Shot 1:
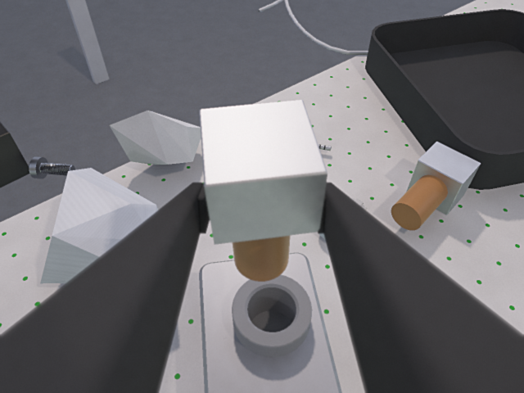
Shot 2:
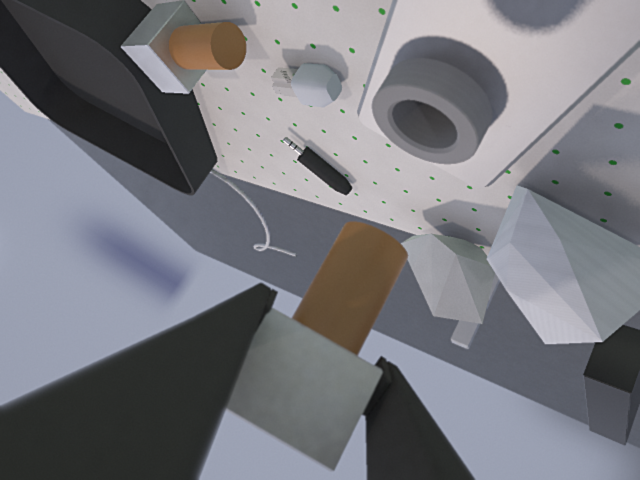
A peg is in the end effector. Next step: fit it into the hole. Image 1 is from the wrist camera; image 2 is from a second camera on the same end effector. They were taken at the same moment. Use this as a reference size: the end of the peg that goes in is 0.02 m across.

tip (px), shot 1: (261, 257)
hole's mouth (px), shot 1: (271, 307)
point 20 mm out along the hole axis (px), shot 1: (272, 284)
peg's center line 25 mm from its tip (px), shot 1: (260, 214)
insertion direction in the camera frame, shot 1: [0.00, 0.67, 0.75]
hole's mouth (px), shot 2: (422, 127)
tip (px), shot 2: (375, 242)
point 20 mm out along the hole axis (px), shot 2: (392, 180)
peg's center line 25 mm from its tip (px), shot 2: (333, 319)
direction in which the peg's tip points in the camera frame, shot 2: [0.48, -0.82, 0.31]
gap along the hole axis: 39.1 mm
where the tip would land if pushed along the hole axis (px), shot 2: (434, 135)
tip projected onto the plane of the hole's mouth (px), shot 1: (261, 308)
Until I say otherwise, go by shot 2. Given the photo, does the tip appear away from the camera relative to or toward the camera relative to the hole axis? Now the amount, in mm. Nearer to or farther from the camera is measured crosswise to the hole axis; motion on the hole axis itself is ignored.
0.6 mm away
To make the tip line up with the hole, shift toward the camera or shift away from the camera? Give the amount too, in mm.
0.6 mm toward
